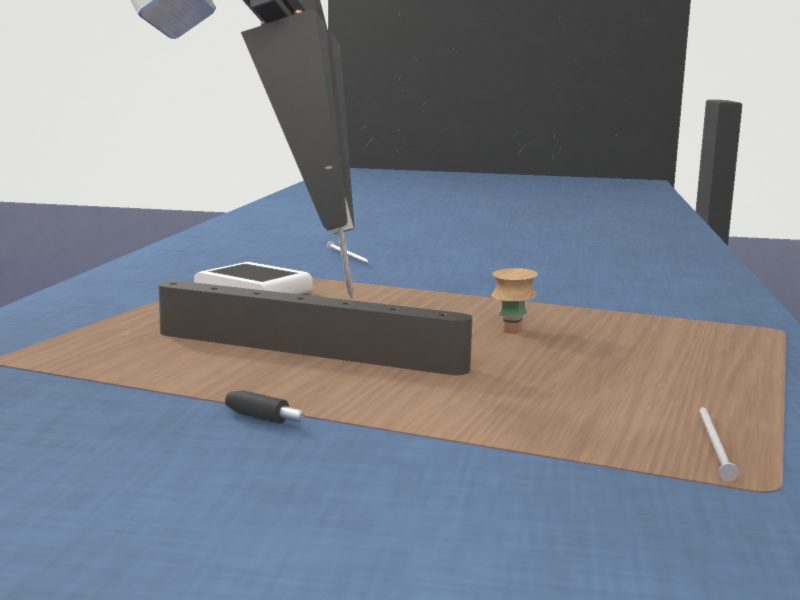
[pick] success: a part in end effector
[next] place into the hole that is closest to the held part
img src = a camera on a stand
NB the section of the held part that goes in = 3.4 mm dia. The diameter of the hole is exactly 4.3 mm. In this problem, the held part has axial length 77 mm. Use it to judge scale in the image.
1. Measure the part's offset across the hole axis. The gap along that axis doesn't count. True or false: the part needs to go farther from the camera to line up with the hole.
False
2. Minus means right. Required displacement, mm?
3.0 mm
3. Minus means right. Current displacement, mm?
-3.0 mm
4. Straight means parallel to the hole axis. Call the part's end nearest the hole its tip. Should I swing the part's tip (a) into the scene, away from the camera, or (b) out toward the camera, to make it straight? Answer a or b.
b
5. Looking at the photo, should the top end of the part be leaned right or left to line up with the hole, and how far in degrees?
Right, 9°
